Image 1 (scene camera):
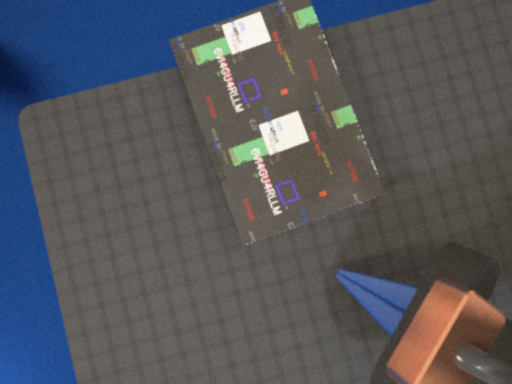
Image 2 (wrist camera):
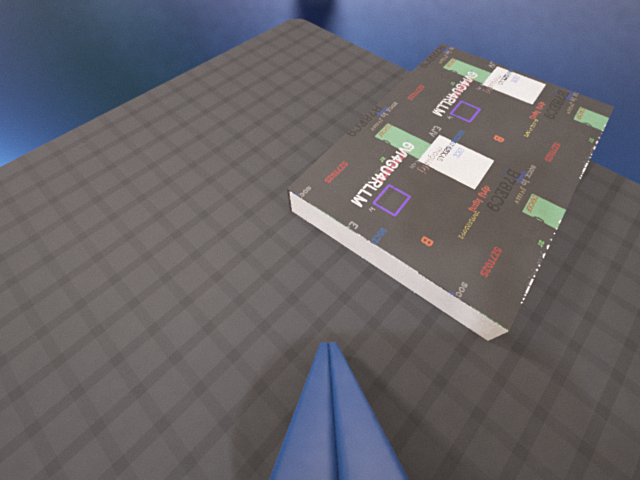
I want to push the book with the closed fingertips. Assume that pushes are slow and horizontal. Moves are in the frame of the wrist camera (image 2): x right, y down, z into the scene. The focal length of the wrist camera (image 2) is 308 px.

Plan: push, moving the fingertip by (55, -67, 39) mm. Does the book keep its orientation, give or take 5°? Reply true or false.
true

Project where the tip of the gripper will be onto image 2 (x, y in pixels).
(415, 220)

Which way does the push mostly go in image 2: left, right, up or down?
up

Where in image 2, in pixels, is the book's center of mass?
(459, 156)
